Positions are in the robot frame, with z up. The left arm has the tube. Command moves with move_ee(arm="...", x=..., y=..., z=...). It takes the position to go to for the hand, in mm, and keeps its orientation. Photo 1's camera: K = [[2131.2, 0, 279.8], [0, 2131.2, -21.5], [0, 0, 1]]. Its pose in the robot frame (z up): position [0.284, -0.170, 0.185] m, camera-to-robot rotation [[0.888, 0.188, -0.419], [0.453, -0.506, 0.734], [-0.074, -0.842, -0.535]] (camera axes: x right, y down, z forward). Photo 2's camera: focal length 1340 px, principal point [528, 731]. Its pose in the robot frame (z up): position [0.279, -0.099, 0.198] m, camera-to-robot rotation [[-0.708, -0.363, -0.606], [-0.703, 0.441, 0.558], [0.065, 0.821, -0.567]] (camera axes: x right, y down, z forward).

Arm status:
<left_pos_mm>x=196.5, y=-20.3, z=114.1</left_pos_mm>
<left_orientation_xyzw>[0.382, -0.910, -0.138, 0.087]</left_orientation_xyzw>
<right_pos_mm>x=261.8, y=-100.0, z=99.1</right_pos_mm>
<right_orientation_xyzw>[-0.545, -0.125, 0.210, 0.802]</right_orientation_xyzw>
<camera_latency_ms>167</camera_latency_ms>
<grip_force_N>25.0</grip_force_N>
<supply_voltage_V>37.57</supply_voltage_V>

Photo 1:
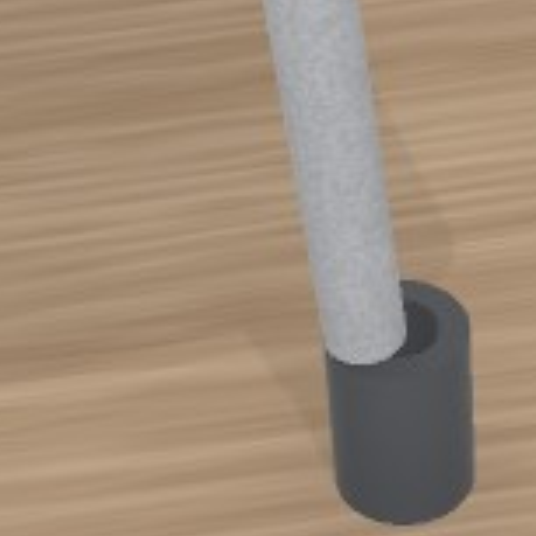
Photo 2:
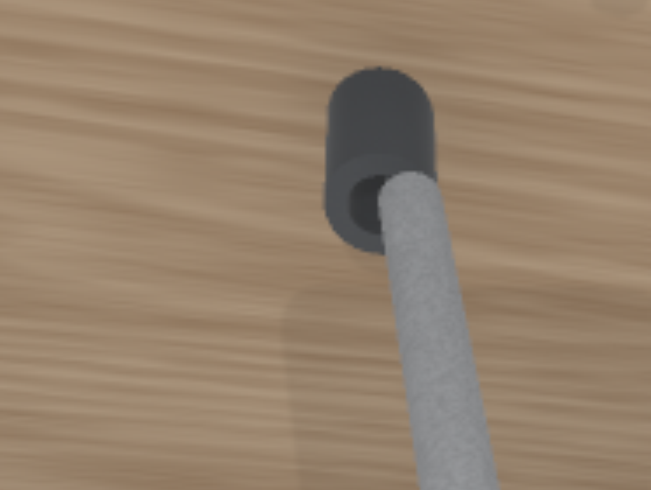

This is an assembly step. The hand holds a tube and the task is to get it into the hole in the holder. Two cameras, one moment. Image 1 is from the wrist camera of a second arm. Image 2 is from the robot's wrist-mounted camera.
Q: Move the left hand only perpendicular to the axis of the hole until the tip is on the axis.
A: move_ee(arm="left", x=198.1, y=-15.7, z=114.1)
